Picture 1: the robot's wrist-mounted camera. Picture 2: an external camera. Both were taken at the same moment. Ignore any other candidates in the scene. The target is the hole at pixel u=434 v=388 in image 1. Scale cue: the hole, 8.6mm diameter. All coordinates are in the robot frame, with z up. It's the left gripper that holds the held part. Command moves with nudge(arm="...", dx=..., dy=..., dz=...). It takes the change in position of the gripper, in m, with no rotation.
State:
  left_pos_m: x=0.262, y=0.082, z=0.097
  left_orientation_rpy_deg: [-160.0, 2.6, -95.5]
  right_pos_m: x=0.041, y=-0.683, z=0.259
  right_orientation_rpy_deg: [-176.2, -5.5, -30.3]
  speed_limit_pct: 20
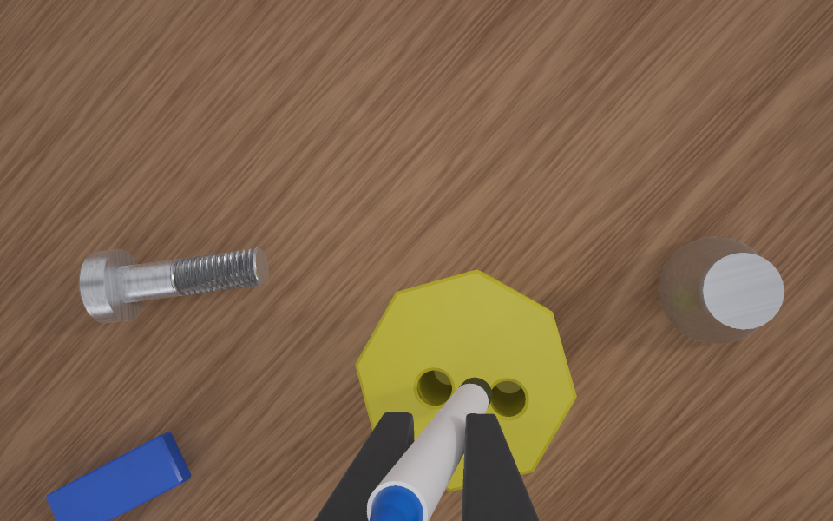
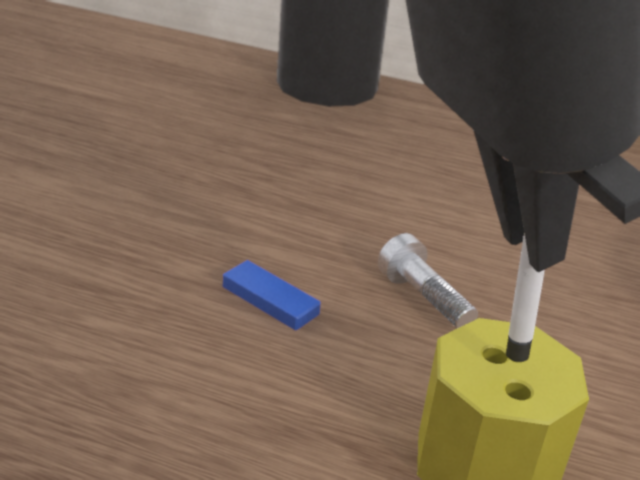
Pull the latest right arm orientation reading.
[-176.2, -5.5, -30.3]
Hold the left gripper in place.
nudge(arm="left", dx=0.000, dy=0.000, dz=0.000)
